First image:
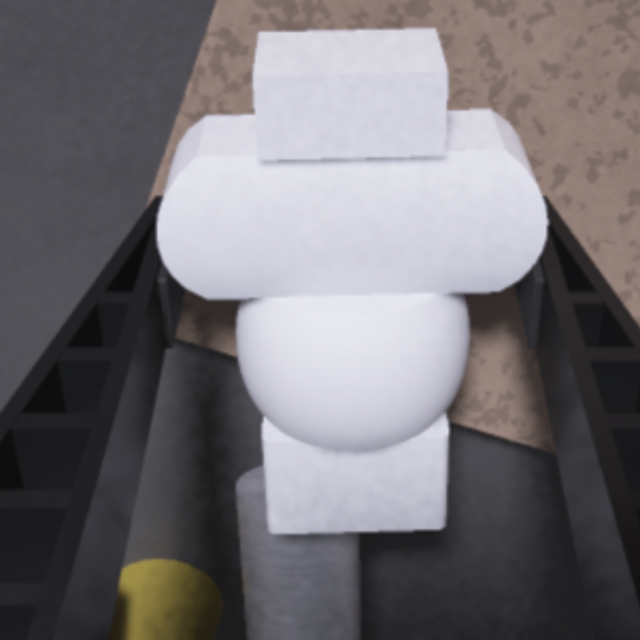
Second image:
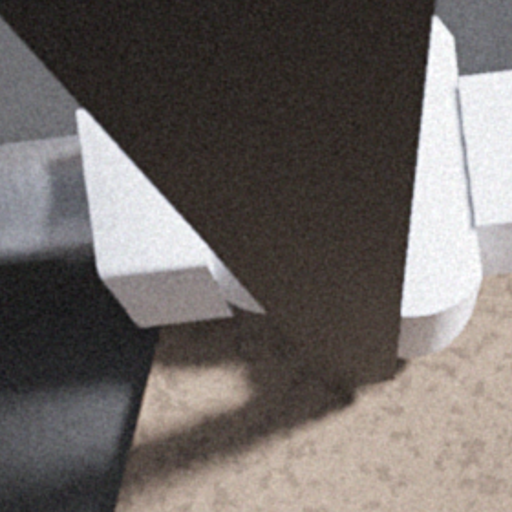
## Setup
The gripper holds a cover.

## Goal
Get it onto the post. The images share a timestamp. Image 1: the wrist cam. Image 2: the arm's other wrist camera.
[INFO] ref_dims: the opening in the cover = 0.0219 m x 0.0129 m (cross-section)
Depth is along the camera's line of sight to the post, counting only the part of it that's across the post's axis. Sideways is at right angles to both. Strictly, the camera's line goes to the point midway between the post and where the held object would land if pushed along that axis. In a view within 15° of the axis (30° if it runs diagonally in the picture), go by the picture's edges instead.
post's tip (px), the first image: (297, 484)
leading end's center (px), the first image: (355, 489)
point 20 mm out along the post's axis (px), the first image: (293, 388)
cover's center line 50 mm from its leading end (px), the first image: (351, 220)
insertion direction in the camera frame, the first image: [0.01, 0.90, 0.43]
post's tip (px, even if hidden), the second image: (98, 194)
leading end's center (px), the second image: (110, 228)
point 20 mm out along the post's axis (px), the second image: (204, 181)
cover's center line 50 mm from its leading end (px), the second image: (386, 194)
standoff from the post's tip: 2.9 mm
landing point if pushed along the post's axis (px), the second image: (94, 230)
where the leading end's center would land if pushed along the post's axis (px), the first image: (355, 503)
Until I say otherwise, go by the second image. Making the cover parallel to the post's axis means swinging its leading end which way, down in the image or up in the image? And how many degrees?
0 degrees
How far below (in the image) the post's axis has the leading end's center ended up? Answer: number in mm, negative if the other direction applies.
5.1
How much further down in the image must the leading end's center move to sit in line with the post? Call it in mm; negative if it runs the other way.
-5.1
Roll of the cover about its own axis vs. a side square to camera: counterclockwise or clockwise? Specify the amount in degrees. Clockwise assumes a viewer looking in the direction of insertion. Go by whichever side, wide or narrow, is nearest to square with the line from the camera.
clockwise, 34 degrees
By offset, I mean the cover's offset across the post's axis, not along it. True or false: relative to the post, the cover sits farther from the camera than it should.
False
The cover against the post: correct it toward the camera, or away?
away
